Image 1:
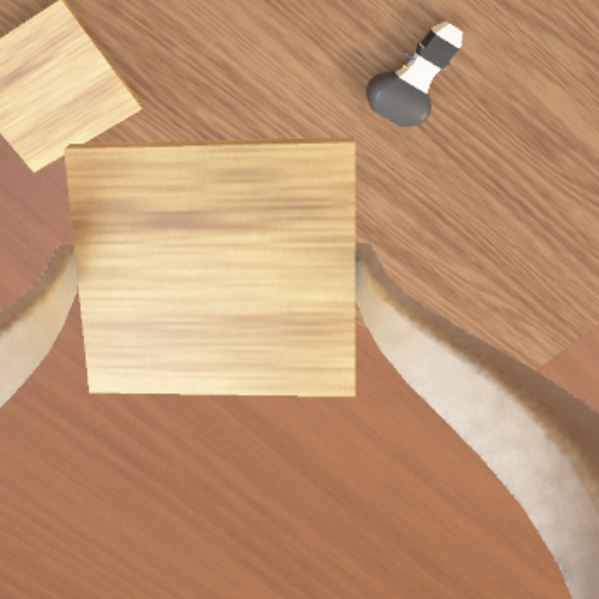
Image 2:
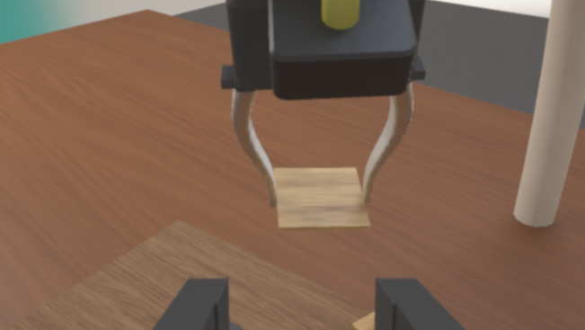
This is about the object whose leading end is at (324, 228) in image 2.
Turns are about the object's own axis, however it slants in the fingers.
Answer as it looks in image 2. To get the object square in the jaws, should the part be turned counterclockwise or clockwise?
counterclockwise

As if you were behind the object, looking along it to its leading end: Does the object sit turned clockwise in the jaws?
no

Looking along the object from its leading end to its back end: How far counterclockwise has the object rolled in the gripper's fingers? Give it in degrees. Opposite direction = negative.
-5
